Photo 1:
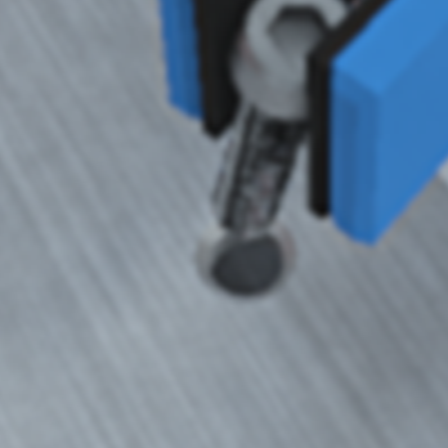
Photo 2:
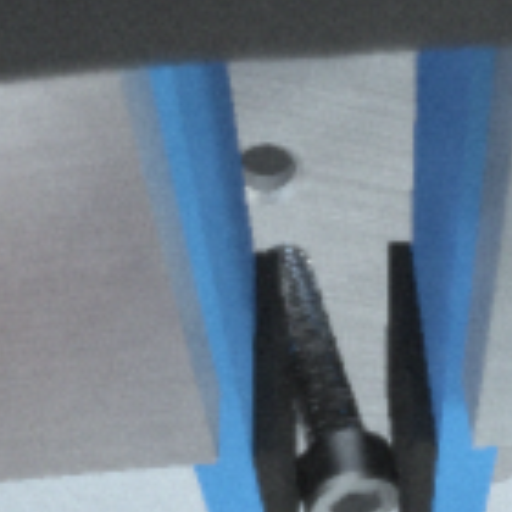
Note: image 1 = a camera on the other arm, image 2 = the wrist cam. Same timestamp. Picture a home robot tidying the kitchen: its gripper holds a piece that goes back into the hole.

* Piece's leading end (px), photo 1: (244, 207)
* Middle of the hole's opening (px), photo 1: (246, 255)
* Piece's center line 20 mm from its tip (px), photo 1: (276, 109)
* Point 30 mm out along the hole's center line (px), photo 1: (236, 83)
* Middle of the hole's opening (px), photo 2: (265, 174)
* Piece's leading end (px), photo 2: (283, 262)
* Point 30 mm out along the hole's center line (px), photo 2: (263, 361)
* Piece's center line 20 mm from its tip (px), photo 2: (322, 395)
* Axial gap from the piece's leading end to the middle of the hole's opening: 14 mm
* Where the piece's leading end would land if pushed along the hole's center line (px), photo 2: (283, 185)
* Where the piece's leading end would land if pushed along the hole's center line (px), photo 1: (248, 281)
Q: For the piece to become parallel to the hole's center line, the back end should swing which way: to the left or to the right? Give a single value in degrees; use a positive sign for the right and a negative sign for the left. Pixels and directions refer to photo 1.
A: -9
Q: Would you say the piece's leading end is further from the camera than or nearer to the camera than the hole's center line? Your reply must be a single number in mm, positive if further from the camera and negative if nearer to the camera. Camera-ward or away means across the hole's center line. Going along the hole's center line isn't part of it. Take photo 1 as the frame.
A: -3
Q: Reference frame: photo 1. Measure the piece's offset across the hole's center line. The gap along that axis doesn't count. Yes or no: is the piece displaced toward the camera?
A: Yes
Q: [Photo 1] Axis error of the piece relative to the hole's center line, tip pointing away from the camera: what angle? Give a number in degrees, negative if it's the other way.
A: 7
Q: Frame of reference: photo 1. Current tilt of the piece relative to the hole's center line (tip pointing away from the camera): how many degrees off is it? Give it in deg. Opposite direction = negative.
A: 7
